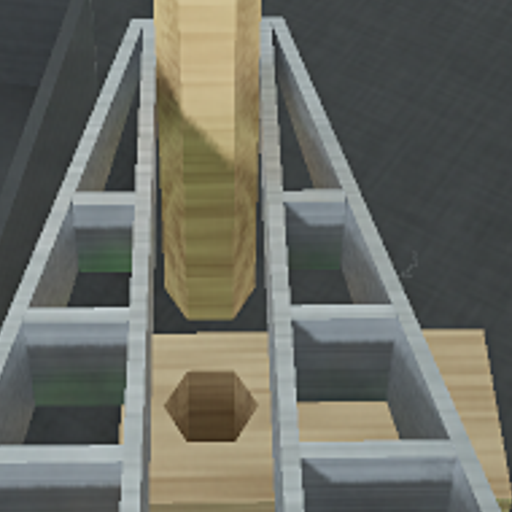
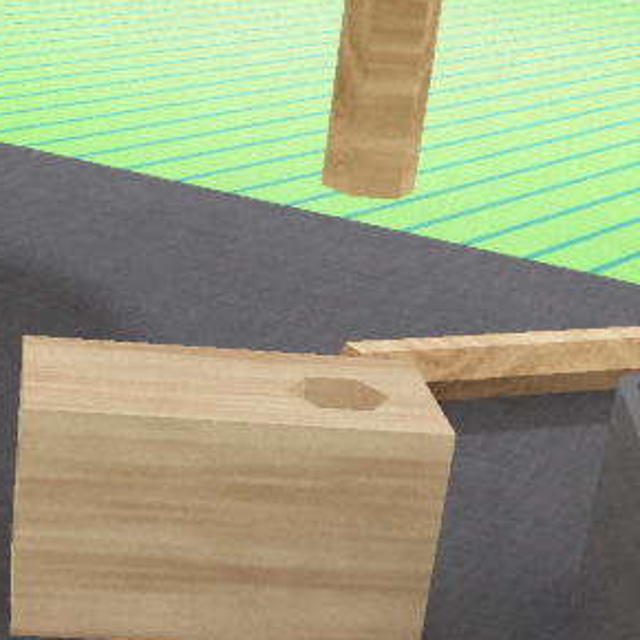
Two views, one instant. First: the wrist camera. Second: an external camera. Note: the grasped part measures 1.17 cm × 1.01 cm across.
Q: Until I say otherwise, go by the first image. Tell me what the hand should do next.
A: It's lined up and straight, so guide it straight in.
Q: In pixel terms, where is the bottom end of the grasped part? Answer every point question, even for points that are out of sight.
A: [209, 287]
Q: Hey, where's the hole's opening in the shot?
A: [211, 405]
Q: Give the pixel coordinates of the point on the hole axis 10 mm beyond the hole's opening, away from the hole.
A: [210, 363]
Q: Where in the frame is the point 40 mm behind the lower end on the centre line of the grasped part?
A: [207, 64]
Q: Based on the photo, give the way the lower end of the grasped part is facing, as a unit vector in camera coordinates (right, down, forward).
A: [-0.01, 0.75, 0.67]
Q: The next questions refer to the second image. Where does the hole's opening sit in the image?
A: [338, 393]
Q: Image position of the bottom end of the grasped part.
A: [367, 188]
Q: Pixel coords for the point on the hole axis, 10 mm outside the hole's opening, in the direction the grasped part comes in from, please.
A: [349, 319]
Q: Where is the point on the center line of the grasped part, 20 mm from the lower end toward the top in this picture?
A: [391, 19]
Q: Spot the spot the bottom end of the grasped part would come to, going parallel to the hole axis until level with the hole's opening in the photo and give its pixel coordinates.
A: [338, 393]
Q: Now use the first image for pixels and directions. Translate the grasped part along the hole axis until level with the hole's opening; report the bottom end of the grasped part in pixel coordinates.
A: [211, 405]
